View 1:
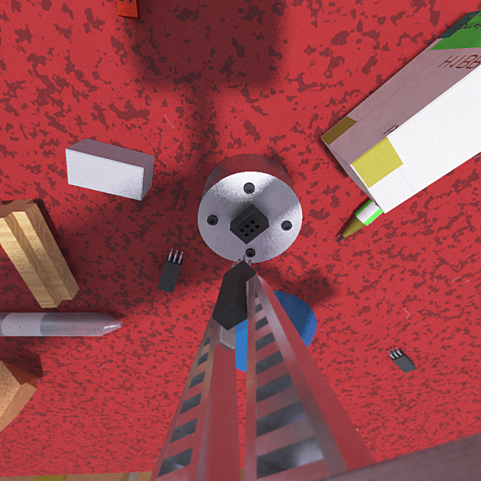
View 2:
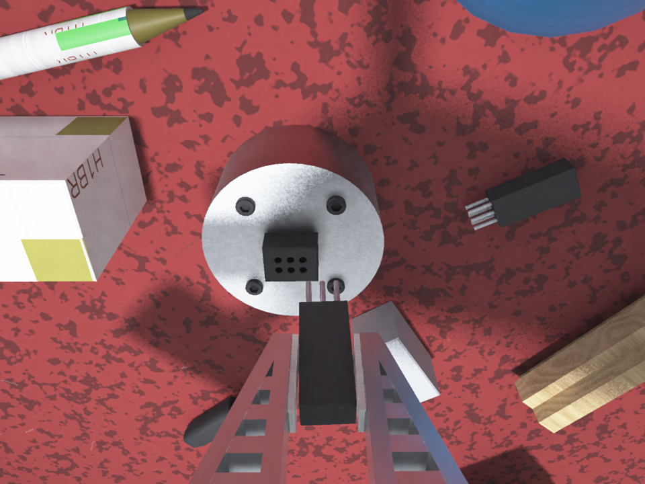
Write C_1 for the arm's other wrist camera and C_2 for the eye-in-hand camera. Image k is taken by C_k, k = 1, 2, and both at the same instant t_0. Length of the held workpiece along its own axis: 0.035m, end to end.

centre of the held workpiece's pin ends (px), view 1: x=242, y=262
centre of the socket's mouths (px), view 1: x=249, y=228
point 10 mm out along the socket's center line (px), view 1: x=250, y=240
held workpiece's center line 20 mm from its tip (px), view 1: x=236, y=289
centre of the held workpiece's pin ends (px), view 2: x=322, y=287
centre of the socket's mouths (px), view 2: x=290, y=265
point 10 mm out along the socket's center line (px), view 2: x=288, y=287
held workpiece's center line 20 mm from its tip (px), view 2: x=325, y=352
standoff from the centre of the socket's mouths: 15 mm
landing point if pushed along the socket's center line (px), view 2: x=322, y=254
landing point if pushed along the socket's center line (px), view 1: x=241, y=244
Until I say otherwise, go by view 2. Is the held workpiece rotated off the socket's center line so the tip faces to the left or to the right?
left
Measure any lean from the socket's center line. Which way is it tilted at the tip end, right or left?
left
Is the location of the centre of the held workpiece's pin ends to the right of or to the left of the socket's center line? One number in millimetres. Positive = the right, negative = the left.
+9
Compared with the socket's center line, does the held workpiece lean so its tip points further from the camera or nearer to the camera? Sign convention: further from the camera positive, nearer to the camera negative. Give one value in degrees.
-8.2
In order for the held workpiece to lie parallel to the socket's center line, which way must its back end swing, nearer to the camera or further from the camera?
nearer
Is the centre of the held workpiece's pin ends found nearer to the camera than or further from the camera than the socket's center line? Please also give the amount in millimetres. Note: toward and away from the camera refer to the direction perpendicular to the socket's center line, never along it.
4 mm nearer
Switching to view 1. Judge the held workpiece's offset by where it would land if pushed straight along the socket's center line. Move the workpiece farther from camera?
No
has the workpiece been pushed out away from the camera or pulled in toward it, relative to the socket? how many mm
pushed out away from the camera, 9 mm
